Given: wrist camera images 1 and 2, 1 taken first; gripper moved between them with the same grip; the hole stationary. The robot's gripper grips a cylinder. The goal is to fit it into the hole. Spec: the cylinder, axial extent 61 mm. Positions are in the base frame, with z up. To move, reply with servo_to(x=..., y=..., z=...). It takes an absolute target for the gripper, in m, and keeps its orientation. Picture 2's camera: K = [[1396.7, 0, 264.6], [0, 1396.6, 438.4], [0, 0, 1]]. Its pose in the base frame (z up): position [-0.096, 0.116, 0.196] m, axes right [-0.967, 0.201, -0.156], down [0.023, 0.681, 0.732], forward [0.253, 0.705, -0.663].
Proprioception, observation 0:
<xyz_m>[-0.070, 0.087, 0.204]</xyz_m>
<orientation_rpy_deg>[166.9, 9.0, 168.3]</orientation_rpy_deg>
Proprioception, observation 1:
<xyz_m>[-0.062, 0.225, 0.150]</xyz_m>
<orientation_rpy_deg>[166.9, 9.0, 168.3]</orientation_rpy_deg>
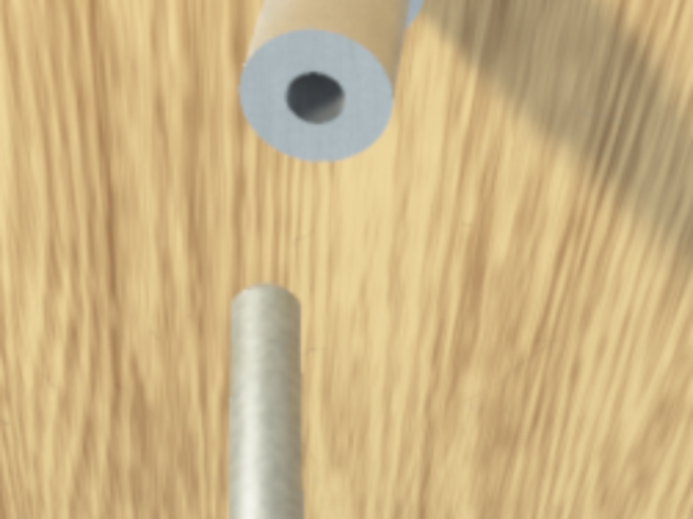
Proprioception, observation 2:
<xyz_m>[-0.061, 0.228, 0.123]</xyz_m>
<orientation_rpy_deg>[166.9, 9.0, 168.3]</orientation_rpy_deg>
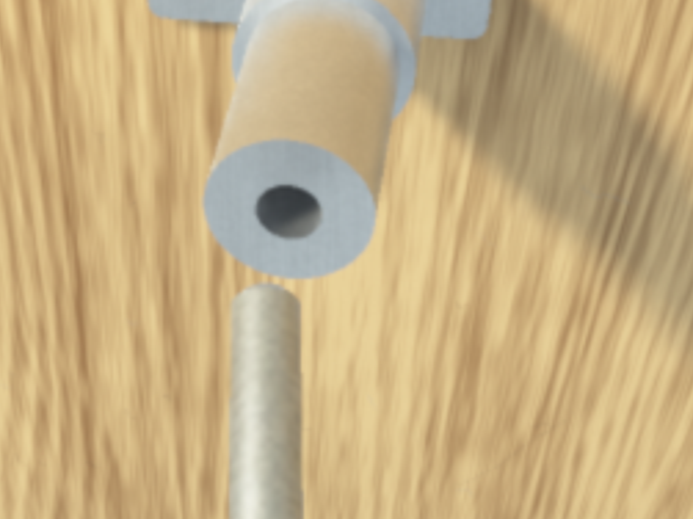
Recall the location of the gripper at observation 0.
[-0.070, 0.087, 0.204]
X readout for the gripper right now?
-0.061
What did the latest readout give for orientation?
[166.9, 9.0, 168.3]
